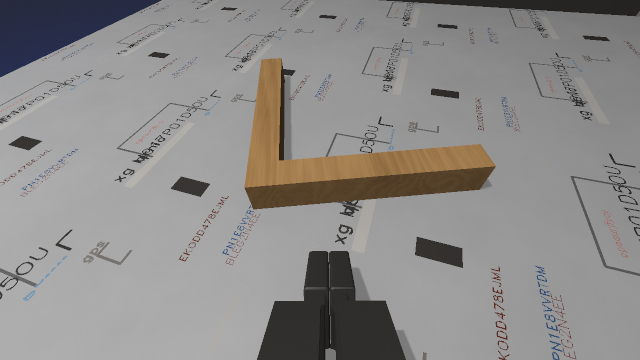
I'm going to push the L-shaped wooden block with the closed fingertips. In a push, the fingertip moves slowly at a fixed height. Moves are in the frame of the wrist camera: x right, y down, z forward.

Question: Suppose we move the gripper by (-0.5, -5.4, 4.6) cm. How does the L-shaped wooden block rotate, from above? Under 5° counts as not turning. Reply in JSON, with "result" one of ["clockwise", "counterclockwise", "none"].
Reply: {"result": "none"}

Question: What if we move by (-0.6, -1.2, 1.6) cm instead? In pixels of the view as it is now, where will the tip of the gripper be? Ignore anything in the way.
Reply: (316, 241)
